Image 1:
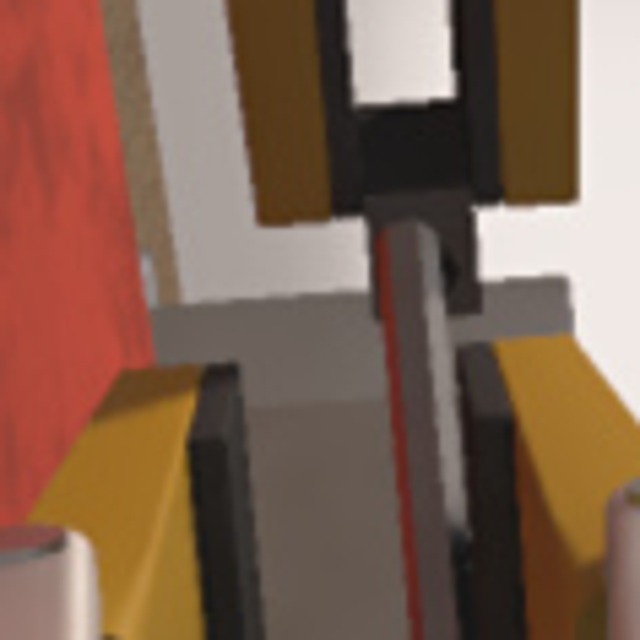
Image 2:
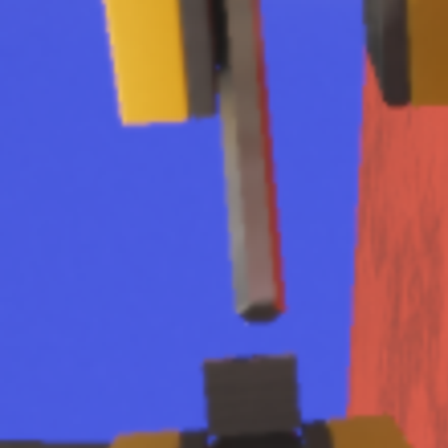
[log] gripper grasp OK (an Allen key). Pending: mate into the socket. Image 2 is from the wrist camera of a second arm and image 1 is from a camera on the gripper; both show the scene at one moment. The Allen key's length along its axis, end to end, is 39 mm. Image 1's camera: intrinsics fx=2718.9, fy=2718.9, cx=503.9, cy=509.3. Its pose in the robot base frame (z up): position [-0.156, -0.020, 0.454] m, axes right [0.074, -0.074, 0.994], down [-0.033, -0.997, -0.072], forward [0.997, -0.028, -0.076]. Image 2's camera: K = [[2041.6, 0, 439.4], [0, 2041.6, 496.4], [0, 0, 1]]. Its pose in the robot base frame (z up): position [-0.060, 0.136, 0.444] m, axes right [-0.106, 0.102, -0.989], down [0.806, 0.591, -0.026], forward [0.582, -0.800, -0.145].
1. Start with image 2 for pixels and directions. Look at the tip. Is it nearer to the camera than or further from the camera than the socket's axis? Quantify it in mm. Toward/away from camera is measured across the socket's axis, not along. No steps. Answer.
4.8 mm nearer
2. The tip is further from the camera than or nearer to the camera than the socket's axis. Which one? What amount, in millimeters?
4.8 mm nearer
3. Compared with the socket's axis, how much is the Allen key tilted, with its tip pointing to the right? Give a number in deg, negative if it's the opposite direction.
0
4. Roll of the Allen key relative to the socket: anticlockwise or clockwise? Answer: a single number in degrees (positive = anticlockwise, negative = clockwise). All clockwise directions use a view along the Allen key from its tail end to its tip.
+6
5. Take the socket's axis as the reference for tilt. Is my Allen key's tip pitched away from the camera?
No.
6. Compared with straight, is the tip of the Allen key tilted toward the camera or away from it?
The tip is tilted 31° toward the camera.
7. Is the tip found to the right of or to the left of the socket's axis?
Right
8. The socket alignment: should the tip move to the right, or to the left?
Left
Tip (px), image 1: (405, 234)
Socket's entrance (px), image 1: (425, 273)
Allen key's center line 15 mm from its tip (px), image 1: (423, 427)
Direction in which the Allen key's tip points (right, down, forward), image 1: [-0.10, -0.88, 0.47]
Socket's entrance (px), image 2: (249, 357)
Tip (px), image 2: (260, 314)
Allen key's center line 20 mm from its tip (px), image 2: (244, 106)
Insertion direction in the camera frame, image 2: [0.07, 0.99, 0.13]
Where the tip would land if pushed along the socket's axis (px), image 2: (264, 359)
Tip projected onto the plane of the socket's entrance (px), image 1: (402, 211)
